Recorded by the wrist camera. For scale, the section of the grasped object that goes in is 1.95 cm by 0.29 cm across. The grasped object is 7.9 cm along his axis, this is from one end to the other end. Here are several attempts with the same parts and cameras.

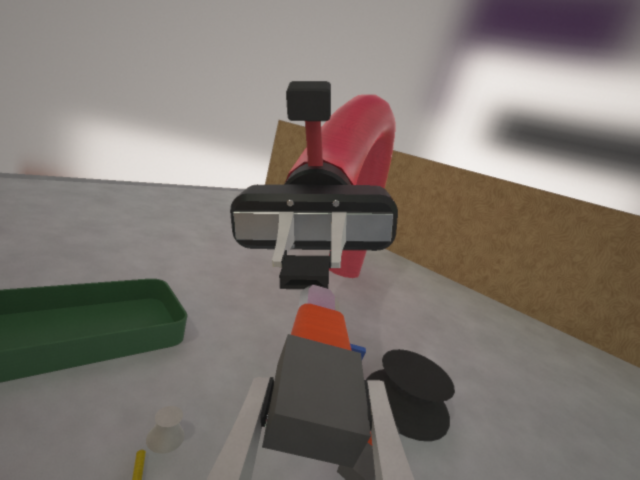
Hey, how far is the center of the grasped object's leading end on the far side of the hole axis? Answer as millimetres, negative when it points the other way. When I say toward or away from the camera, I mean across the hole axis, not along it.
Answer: -2.0
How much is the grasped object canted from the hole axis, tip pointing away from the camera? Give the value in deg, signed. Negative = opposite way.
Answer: -3
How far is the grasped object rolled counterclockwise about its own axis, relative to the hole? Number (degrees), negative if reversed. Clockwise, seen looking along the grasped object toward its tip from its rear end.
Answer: -18
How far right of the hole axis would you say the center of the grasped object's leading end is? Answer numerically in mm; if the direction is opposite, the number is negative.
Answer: 9.0
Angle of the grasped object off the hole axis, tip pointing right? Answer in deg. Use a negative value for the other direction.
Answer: -1
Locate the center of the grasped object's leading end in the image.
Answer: x=321, y=288

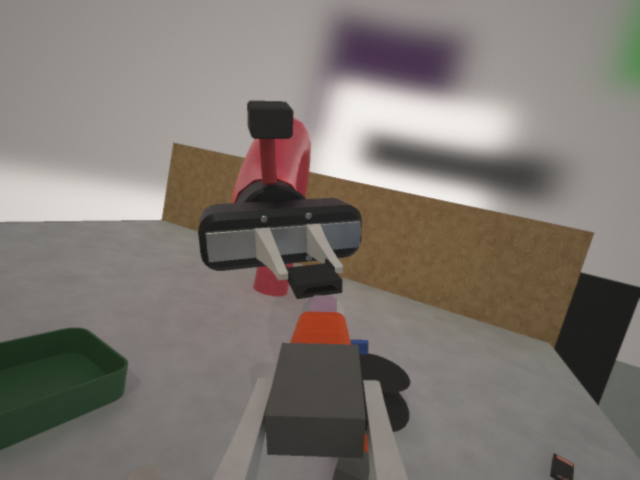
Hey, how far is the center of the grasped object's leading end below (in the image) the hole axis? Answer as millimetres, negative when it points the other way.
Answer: -1.4
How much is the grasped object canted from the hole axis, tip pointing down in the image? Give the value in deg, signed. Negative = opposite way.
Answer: -2
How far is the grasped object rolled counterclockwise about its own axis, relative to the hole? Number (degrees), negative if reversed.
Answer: 0
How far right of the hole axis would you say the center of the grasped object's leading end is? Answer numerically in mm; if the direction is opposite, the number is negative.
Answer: -1.7
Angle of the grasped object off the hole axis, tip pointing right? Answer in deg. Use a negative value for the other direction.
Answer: 19
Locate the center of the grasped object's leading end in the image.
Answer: x=323, y=297

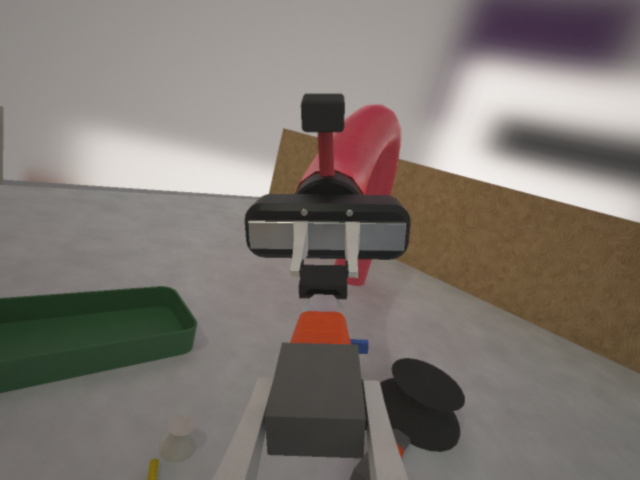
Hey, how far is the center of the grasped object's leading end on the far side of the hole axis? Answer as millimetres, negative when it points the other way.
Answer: -2.2
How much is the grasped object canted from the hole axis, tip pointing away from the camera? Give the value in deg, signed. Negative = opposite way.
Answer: 0
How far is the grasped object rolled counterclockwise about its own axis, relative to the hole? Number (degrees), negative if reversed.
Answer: 0
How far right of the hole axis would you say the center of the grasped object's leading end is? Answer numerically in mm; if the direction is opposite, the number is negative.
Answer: 0.5
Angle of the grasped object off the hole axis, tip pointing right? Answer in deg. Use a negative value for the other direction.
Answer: 0
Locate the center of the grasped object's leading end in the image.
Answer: x=323, y=296

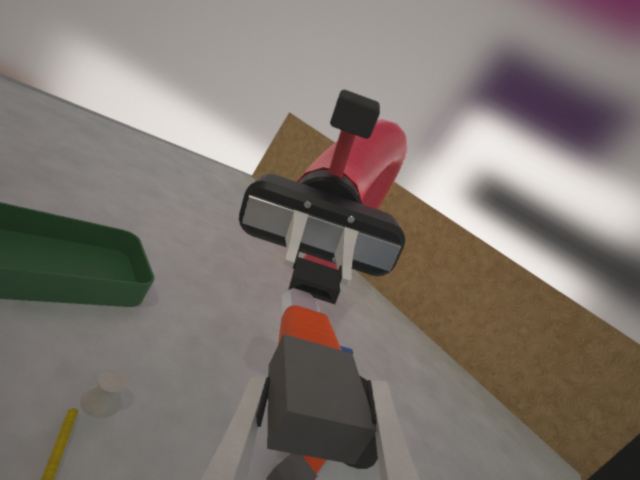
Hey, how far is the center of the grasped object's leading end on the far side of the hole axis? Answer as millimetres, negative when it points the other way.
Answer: -1.0
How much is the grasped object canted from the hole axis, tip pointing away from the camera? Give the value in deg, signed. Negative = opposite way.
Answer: -1
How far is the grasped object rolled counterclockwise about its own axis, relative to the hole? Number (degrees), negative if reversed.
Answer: -6
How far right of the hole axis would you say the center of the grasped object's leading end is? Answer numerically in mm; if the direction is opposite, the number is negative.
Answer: -6.4
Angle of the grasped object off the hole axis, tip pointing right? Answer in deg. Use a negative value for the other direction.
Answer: -10
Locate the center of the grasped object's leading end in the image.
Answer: x=300, y=292

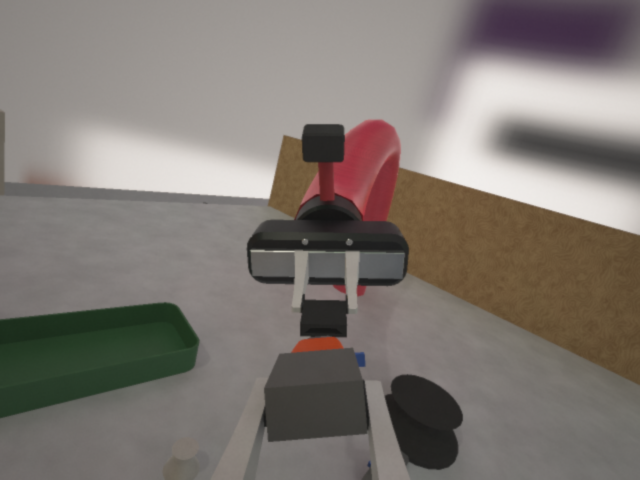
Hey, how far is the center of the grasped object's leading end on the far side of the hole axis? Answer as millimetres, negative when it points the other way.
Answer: -2.9
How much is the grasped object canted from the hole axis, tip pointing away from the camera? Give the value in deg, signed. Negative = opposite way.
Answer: 22
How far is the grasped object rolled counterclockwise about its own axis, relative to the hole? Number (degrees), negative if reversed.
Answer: 5
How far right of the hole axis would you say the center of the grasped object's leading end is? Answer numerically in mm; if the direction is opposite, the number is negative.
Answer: -1.8
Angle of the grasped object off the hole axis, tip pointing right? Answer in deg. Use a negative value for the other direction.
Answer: 0
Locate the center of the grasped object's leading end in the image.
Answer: x=319, y=338
